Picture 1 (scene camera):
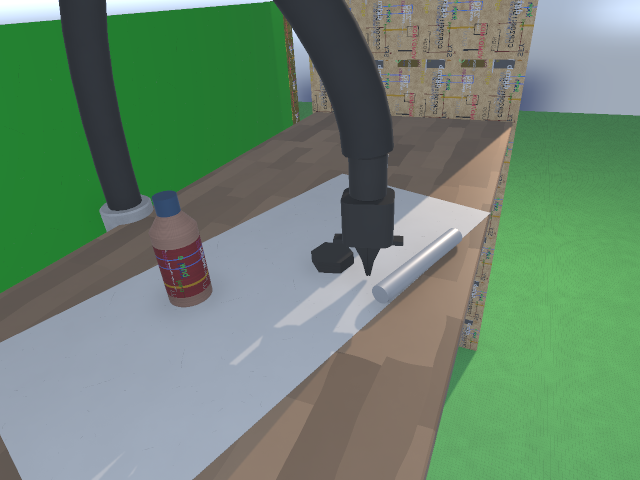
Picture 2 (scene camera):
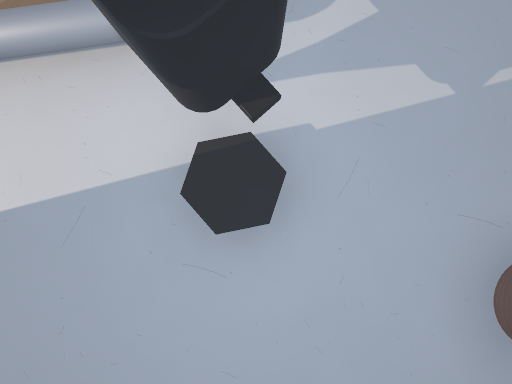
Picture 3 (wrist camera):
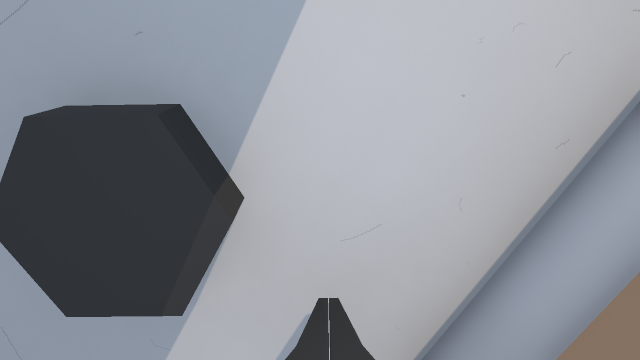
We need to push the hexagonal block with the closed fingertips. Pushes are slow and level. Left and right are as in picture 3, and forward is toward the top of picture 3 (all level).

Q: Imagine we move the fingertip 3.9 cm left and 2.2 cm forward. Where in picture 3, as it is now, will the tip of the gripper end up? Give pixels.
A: (187, 233)

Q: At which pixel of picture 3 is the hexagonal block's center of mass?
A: (123, 210)

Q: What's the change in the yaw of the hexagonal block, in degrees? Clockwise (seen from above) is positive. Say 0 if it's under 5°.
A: 0
